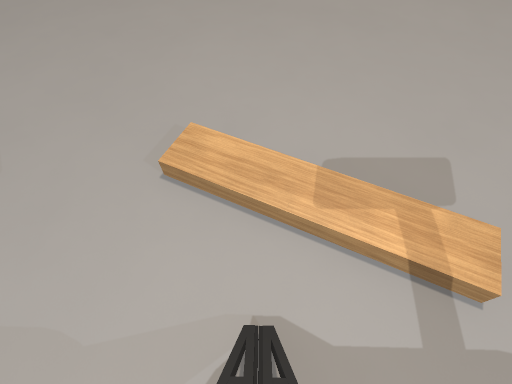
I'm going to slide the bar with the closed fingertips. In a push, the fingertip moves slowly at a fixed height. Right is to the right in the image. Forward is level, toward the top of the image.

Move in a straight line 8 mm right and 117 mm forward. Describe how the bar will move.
It slides, and turns clockwise by about 30° (seen from above).

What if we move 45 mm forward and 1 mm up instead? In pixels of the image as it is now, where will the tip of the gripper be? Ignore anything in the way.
(258, 232)
